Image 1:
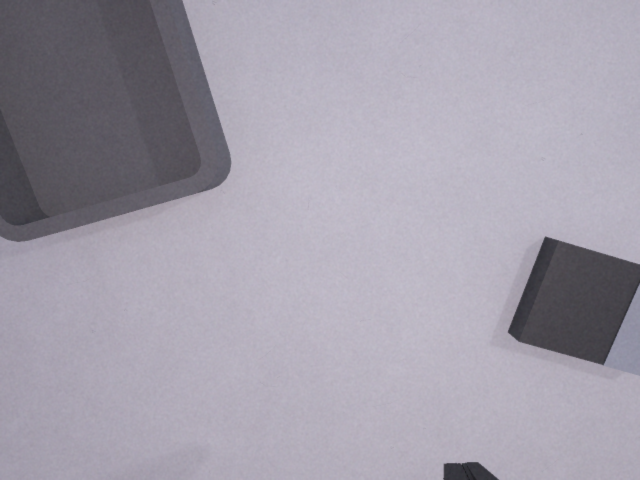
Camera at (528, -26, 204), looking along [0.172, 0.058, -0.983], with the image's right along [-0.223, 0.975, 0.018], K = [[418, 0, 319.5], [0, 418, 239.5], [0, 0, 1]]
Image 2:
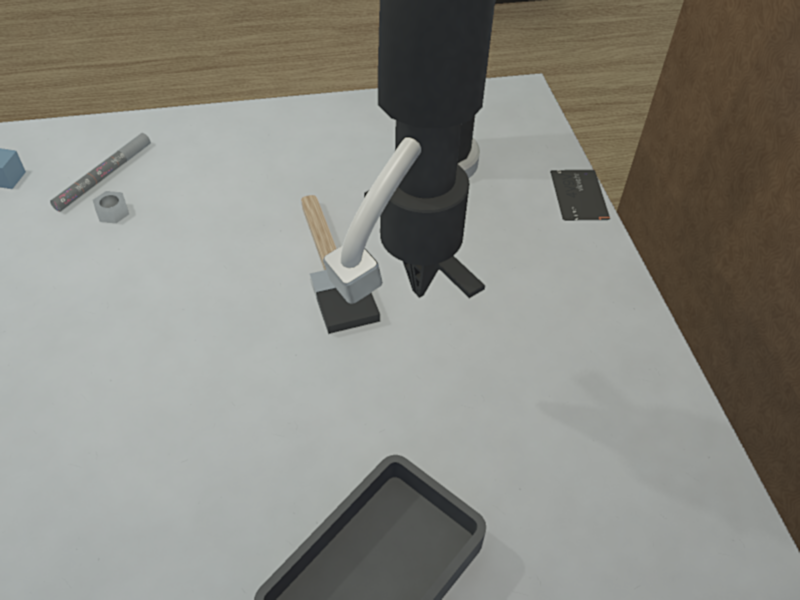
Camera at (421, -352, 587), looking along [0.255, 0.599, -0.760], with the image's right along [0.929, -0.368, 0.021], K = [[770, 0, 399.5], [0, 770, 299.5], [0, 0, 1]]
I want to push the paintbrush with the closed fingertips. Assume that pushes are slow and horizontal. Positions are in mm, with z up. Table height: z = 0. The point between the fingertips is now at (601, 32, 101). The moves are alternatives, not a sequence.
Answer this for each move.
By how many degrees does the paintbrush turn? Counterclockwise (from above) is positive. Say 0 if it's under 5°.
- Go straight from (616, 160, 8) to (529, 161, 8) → -23
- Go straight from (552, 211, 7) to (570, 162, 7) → -7
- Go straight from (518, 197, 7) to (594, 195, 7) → -25
